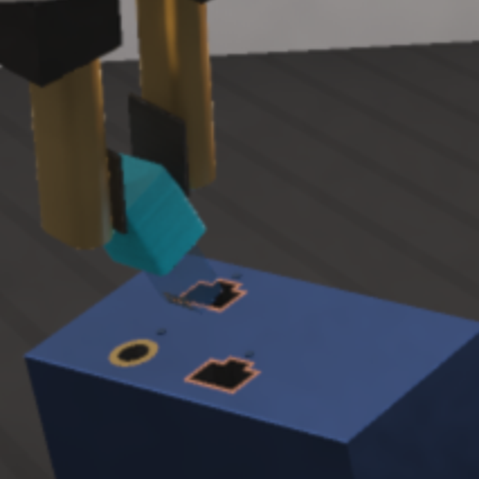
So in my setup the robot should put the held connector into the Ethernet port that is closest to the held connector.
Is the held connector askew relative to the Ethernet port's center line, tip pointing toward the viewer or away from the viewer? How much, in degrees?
away, 11 deg
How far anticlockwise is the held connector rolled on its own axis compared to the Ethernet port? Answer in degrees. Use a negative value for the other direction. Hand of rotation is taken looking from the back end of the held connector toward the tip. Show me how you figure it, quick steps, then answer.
Across its tip, its midline runs from (179, 312) to (207, 280)
Matched to the Ethernet port, that would run from (181, 312) to (206, 279)
So it's rolled about 6° clockwise
Answer: -6
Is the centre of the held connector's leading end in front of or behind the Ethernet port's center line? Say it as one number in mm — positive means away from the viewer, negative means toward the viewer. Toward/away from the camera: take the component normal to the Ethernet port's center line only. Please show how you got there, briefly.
Tip at (193, 296), Ethernet port at (221, 376)
Gap along the axis ≈ 17.6 mm
Pushed straight in, it lands at (210, 371)
Its miss has a component of 7.3 px away from the viewer
Scale that way ≈ 2.46 px/mm
Offset = 7.3 / 2.46 = 3.0 mm
Answer: 3.0
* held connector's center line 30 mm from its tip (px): (125, 193)
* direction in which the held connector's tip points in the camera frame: [0.35, 0.75, 0.57]
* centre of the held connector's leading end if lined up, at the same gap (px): (204, 300)
